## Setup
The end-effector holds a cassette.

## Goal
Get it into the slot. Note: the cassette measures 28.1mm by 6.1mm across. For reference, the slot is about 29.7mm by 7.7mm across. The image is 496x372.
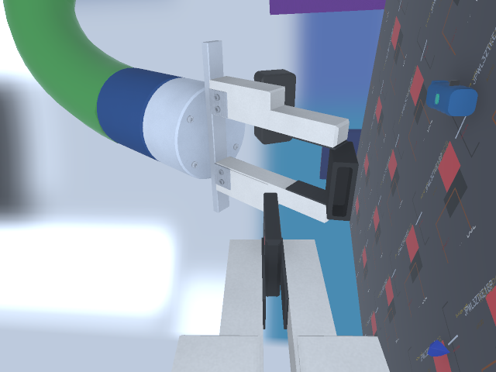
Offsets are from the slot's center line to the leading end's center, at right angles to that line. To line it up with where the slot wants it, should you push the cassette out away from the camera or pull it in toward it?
Push out
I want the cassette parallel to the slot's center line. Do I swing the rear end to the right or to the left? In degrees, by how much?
8° left
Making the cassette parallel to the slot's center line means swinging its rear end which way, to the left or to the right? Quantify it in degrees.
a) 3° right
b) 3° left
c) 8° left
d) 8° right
c
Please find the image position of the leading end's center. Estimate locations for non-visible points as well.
(269, 217)
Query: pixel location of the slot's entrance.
(341, 192)
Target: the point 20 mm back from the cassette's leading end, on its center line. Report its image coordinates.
(271, 244)
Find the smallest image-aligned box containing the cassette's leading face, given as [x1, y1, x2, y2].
[265, 192, 274, 239]
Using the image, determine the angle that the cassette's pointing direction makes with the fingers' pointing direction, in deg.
0
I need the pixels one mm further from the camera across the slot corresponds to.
1.7
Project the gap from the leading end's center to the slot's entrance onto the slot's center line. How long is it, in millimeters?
28.4 mm
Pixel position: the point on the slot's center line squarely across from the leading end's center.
(346, 224)
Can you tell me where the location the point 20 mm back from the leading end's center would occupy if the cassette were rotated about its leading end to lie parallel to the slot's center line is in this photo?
(264, 244)
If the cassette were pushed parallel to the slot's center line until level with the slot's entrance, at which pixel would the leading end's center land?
(275, 187)
